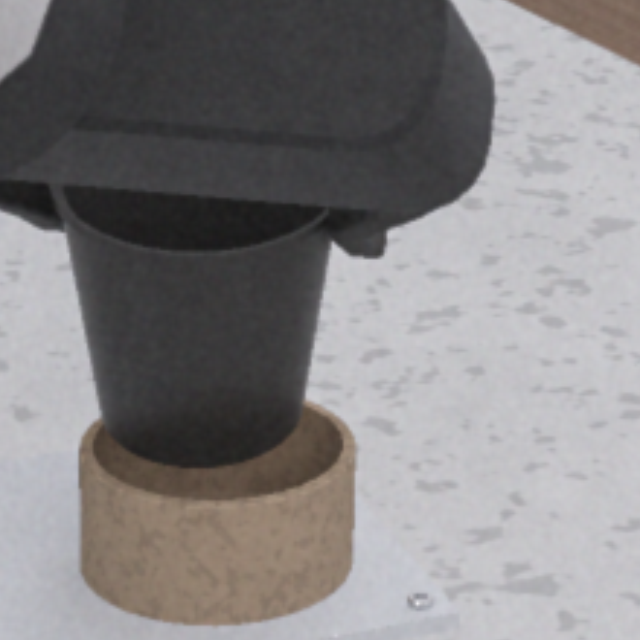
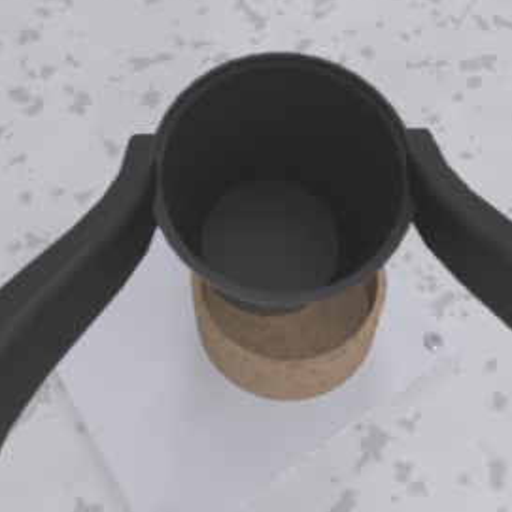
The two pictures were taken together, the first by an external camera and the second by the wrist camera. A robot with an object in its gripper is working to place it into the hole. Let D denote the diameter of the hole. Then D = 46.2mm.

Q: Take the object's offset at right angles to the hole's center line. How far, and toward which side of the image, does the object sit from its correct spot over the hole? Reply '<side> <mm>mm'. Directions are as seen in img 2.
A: left 5mm
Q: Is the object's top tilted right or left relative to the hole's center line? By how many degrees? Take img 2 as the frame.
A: 3 deg right
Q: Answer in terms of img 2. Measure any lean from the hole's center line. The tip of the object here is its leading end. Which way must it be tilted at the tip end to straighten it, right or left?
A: right
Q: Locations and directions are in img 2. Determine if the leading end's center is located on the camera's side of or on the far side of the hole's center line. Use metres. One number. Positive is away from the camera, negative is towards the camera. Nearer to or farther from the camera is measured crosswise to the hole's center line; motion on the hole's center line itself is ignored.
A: +0.006
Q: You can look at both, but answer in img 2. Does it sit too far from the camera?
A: Yes.
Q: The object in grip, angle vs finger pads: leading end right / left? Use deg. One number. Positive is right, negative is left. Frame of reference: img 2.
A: -2
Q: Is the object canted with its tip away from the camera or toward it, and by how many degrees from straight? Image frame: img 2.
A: Tip away from the camera, 12°
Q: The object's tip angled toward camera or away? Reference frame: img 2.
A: away
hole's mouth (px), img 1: (218, 443)
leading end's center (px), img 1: (202, 405)
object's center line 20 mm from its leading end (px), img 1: (201, 319)
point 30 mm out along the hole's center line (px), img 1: (220, 295)
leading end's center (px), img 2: (269, 244)
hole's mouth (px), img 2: (288, 274)
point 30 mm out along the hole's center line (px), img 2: (292, 217)
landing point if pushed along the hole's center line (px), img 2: (269, 251)
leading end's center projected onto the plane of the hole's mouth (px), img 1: (202, 425)
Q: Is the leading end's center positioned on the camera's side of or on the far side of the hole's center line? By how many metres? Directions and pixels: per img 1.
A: 0.008 m to the far side
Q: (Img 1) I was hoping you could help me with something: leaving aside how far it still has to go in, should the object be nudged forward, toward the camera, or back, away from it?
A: forward
